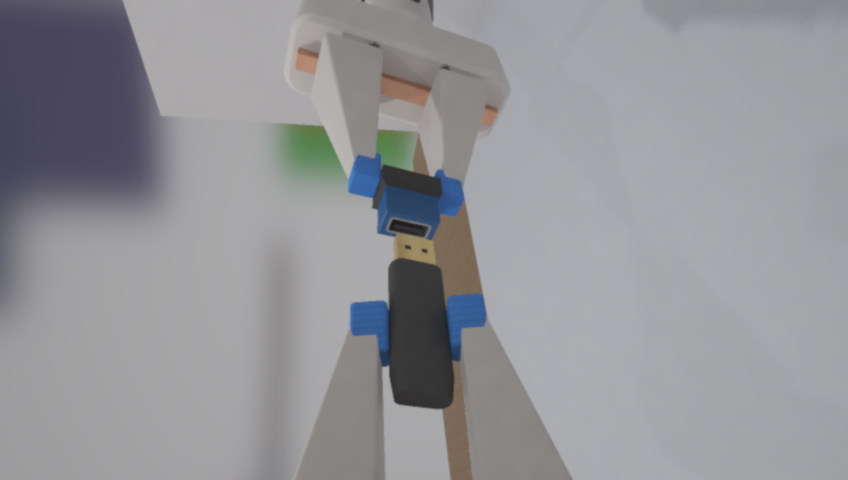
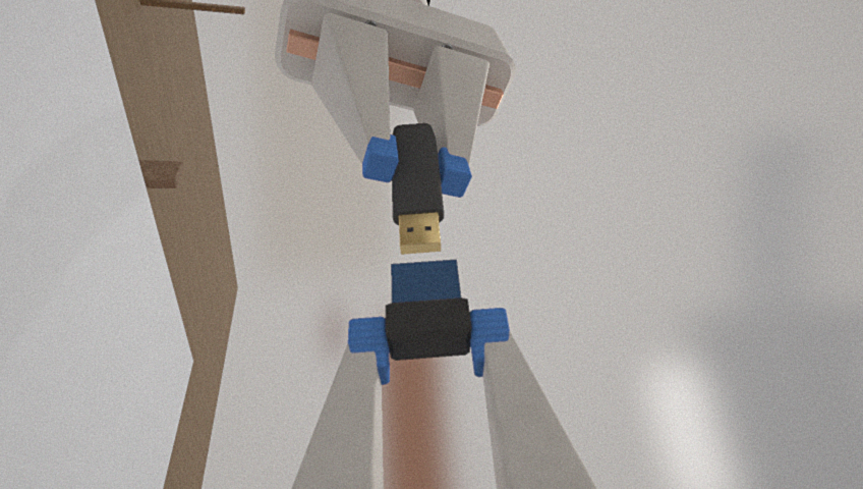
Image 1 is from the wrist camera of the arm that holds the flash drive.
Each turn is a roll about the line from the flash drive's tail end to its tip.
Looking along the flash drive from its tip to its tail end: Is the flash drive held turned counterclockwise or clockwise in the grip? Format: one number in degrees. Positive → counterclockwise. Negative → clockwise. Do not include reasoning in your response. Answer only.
22

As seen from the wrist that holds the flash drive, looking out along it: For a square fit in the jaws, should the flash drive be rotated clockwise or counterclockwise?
Counterclockwise

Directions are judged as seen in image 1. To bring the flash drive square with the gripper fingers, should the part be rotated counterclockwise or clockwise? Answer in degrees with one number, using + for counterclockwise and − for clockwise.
22

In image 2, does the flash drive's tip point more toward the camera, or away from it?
Toward

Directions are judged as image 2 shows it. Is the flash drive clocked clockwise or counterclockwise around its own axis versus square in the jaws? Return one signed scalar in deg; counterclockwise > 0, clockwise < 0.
22
